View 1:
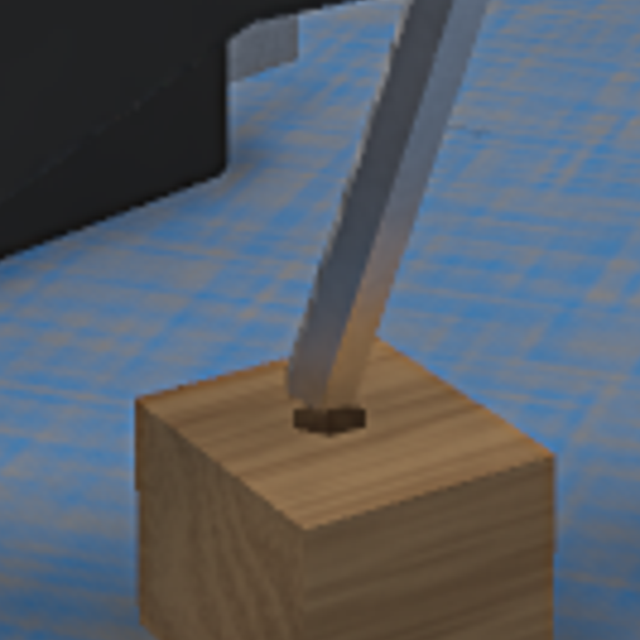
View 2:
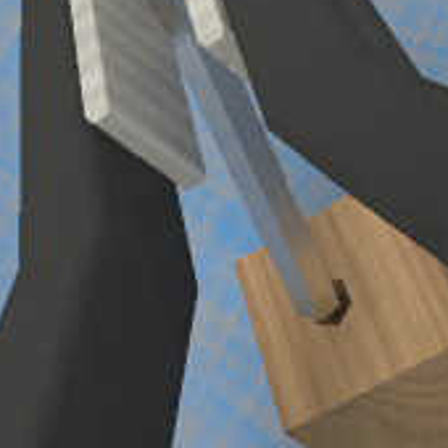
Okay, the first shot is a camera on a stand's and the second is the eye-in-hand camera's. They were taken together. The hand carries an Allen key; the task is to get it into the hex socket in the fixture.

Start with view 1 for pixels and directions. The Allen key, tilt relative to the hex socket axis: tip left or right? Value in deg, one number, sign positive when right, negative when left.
-14

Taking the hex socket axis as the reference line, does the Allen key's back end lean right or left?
Right

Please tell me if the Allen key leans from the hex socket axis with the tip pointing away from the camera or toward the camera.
Away

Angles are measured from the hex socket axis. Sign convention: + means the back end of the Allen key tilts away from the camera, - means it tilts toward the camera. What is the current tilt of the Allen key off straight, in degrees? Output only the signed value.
-16

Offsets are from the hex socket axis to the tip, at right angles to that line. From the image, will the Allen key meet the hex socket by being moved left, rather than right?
No

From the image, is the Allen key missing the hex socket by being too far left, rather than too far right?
Yes

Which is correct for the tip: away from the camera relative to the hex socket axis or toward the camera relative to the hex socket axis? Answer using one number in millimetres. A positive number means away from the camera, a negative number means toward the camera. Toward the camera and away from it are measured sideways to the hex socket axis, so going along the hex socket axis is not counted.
0
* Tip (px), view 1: (318, 388)
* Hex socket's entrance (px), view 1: (329, 418)
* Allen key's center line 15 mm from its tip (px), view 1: (378, 206)
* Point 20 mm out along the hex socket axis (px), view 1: (329, 122)
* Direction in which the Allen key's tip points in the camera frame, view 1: [-0.26, 0.81, 0.53]
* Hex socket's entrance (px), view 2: (328, 301)
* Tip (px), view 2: (315, 300)
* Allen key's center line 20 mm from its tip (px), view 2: (254, 165)
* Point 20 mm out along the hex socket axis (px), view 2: (205, 212)
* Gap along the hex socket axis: 2 mm
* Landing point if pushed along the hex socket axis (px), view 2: (327, 308)
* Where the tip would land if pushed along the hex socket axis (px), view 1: (318, 418)
